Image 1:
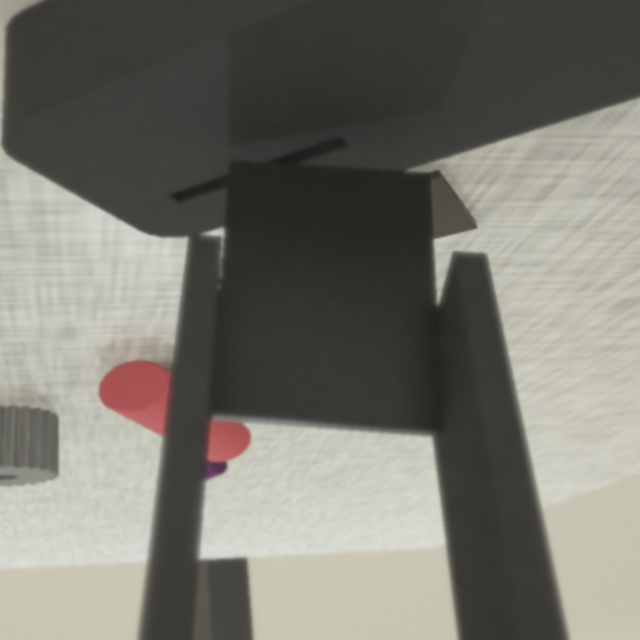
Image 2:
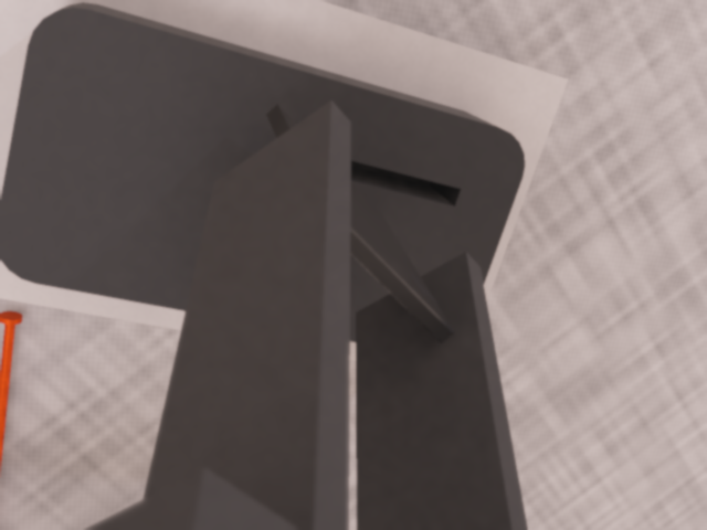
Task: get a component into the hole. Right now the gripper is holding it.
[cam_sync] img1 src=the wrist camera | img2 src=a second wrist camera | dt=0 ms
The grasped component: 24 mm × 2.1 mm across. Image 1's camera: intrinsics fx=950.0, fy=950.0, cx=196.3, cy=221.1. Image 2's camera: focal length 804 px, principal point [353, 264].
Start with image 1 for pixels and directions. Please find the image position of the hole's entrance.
[254, 171]

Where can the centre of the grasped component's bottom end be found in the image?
[328, 170]

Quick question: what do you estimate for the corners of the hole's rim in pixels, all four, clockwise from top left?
[167, 195], [339, 136], [349, 146], [179, 202]

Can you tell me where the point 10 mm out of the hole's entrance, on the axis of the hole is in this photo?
[261, 243]

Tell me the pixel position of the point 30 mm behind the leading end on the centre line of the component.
[325, 407]

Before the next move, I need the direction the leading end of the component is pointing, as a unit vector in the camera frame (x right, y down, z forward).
[0.08, -0.86, 0.51]

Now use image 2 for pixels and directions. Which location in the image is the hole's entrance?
[384, 179]

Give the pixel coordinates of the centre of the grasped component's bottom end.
[327, 167]

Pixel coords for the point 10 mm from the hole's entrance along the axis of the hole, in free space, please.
[403, 196]

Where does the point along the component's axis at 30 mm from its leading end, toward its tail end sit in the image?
[383, 270]

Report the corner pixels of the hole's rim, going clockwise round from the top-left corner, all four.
[308, 149], [461, 188], [455, 206], [303, 168]

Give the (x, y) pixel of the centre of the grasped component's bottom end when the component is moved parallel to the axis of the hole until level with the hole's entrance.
[323, 162]

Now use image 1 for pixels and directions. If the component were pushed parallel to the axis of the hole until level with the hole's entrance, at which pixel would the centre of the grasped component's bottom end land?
[325, 148]

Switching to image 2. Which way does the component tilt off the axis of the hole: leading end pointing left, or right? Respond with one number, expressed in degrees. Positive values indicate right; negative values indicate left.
-1

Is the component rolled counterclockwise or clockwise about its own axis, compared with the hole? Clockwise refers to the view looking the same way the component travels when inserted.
Clockwise

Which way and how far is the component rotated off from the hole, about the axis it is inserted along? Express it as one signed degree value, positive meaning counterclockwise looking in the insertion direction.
-32°

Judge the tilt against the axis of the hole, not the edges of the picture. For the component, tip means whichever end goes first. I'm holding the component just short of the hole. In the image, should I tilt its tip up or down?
Down

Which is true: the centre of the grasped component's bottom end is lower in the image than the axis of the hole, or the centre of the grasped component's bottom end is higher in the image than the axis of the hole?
Higher

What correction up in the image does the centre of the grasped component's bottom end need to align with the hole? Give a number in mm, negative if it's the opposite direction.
-3.1

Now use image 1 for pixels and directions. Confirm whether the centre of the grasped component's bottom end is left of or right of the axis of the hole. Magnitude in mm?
Right, 9.0 mm

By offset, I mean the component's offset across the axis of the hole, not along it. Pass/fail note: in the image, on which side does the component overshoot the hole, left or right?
Right
